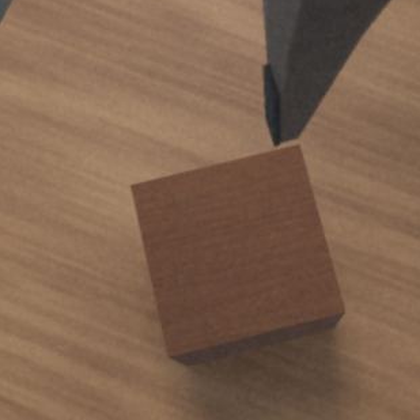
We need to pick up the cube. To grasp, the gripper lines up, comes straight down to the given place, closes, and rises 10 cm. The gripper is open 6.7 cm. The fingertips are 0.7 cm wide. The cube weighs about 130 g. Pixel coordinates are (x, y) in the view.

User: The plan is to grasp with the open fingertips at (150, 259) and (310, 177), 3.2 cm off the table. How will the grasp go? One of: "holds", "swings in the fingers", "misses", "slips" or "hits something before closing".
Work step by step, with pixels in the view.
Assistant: Way in: clear.
The fingers overlap it by 2.8 cm from their tips.
Width at the pads: 6.2 cm
Once gripped, the pads press on it about 15° from head-on.
Weight: about 130 g
Center of mass: (240, 262), 1.7 cm horizontally from the middle of where it's gripped
The pads can hold that.
Answer: holds
